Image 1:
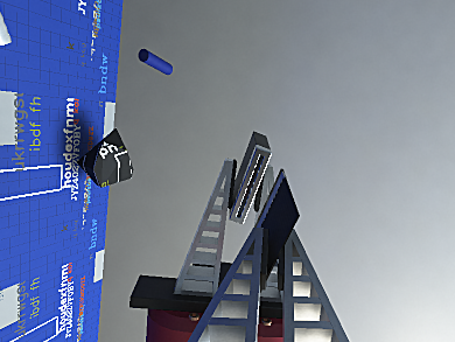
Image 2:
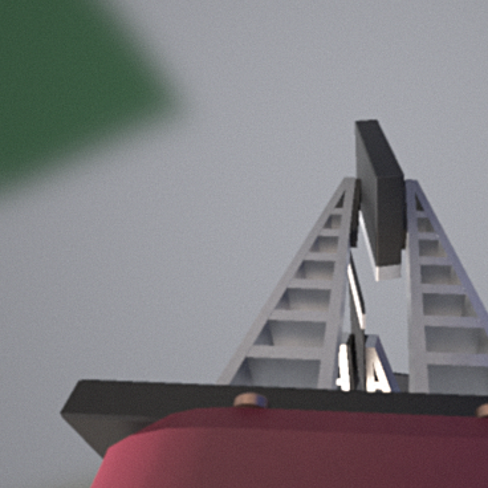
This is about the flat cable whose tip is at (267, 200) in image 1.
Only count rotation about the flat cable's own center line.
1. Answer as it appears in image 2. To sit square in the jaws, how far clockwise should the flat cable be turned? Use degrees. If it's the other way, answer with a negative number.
22
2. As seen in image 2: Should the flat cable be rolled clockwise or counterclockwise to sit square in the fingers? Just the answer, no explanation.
clockwise
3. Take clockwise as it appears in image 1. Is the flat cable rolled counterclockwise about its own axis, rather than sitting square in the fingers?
no
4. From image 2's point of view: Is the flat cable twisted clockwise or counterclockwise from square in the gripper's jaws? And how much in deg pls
22° counterclockwise
